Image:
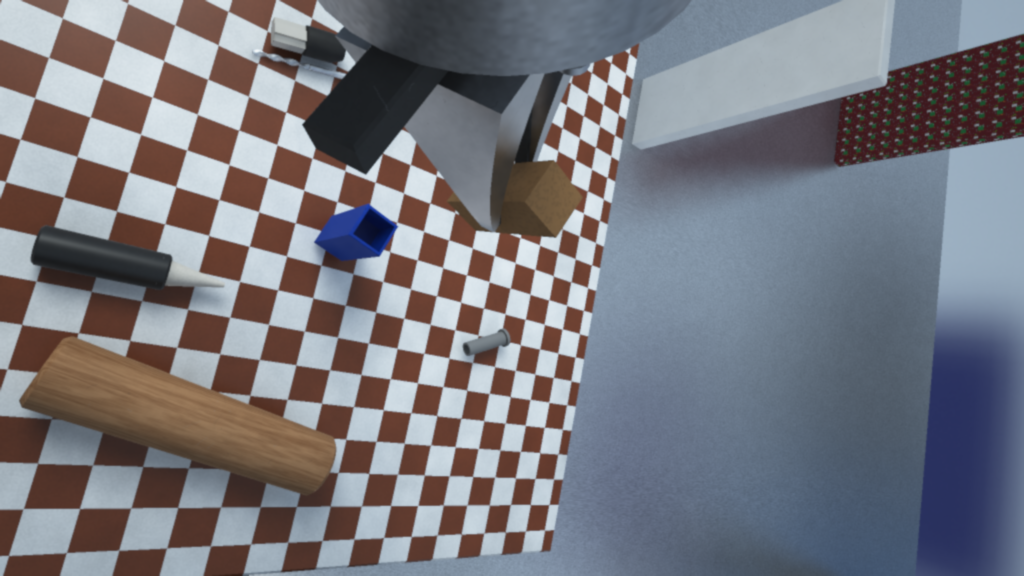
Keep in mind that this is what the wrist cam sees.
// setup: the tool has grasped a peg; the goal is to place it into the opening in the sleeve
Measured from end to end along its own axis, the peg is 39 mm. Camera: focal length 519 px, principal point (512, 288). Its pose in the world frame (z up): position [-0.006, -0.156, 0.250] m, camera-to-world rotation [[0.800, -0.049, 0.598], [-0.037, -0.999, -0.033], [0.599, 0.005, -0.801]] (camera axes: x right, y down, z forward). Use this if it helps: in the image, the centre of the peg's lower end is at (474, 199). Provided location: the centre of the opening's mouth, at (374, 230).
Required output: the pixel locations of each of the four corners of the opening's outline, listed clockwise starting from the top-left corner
(369, 208), (394, 226), (379, 252), (352, 233)
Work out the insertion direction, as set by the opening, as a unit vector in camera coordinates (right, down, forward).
[-0.60, 0.00, 0.80]
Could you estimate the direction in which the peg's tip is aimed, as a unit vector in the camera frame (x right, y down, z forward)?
[-0.60, -0.13, 0.79]
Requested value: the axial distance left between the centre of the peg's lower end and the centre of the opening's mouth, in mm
90.5
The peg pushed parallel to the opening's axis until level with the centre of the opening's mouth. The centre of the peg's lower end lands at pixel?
(367, 225)
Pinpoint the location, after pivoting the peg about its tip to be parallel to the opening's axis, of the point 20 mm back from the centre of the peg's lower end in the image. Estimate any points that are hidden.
(511, 190)
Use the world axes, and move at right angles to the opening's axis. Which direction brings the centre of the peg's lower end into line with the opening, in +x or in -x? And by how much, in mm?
3.2 mm +x
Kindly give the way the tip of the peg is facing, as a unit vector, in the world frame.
[0.00, 0.13, -0.99]
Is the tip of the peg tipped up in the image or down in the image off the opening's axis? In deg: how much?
7.2° up
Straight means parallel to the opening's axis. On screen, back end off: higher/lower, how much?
Lower, 7.2°
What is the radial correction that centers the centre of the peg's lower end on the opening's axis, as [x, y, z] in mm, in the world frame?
[3.2, -2.2, 0.0]
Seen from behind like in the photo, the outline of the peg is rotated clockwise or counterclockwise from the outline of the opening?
clockwise
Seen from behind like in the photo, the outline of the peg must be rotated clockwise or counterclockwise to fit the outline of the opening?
counterclockwise
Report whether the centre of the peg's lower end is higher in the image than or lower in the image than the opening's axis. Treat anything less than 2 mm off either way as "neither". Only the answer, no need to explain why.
Higher
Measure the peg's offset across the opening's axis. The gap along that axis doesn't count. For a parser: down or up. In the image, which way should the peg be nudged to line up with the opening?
down
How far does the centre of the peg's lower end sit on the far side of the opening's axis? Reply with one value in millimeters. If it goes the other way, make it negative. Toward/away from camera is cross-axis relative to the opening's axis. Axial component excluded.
-2.6
